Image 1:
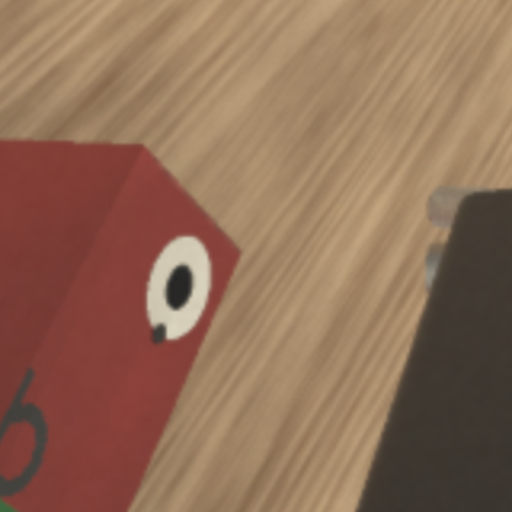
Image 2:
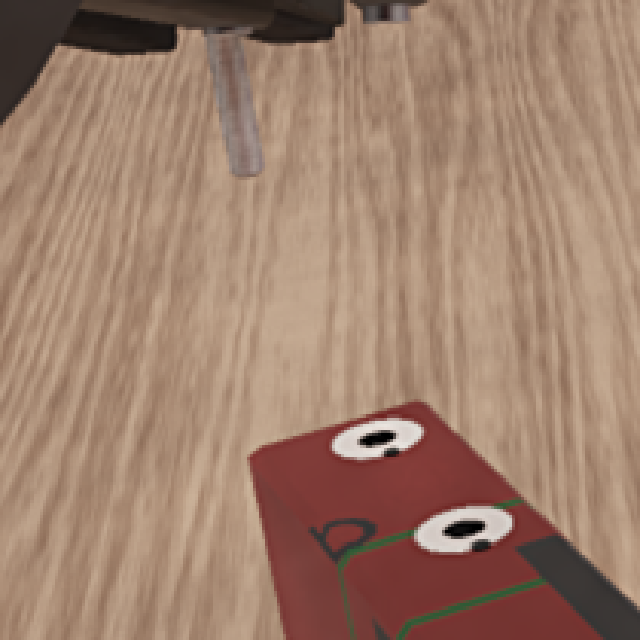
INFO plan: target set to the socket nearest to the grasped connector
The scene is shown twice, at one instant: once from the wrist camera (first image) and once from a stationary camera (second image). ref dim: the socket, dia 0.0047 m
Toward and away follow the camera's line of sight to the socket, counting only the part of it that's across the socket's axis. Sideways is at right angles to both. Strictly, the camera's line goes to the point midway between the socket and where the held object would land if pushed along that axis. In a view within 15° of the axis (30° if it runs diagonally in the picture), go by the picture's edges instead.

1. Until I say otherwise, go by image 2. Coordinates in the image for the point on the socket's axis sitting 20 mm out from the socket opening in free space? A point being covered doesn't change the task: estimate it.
(346,275)
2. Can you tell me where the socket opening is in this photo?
(377,438)
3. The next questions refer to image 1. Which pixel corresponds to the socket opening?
(179,286)
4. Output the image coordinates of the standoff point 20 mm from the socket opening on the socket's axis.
(336,300)
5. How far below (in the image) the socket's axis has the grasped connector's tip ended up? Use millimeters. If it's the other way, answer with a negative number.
-9
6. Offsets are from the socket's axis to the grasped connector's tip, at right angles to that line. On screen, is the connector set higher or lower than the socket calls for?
higher
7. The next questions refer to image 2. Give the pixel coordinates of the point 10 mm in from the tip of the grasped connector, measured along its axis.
(232,87)
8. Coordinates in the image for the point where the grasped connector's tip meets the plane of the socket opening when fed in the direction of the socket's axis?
(301,435)
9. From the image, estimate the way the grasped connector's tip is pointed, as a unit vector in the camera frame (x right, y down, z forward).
[0.13, 0.92, 0.36]
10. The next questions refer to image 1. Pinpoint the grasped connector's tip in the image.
(433,206)
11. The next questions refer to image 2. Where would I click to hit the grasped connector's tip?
(248,174)
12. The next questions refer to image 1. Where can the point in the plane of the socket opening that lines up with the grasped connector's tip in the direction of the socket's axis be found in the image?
(176,192)
